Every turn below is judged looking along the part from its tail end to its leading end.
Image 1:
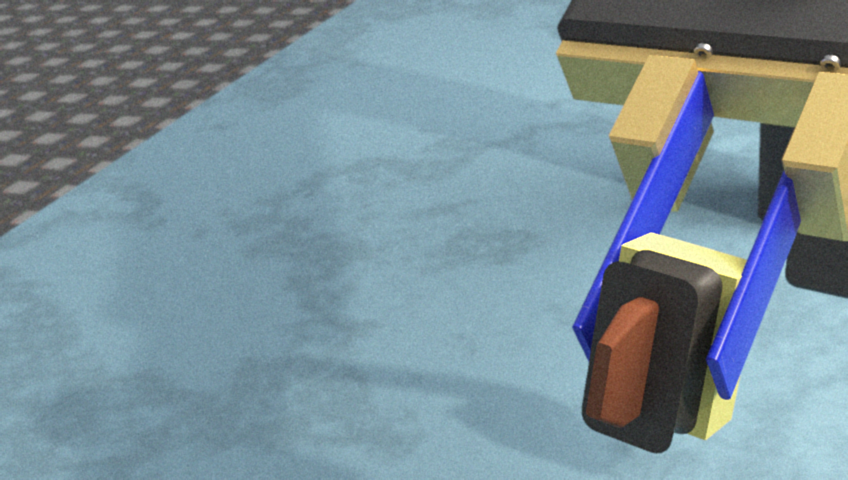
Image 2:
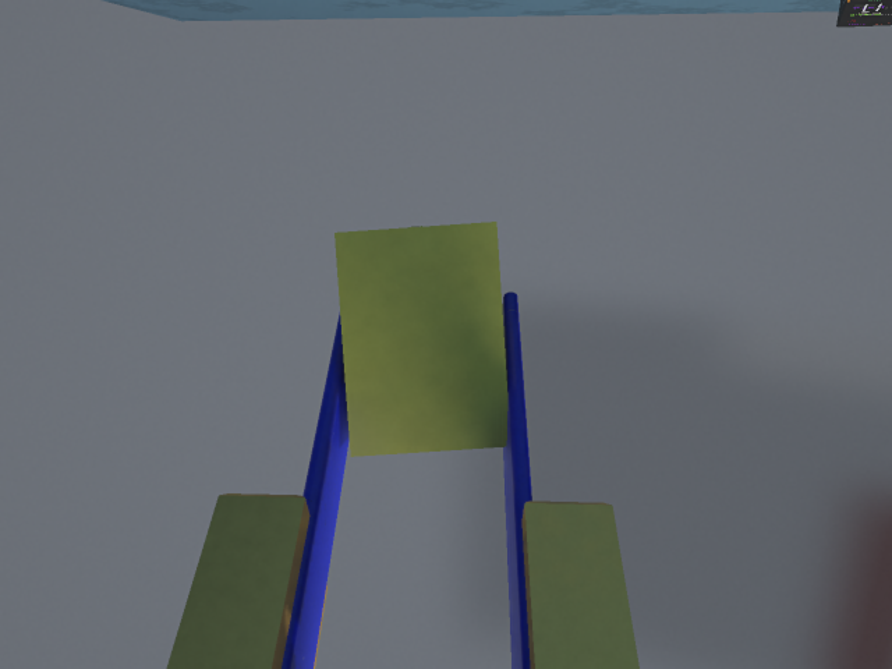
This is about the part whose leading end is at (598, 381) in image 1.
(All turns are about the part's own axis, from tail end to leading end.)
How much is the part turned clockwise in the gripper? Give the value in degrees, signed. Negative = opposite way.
-5

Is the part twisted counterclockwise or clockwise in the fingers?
Counterclockwise
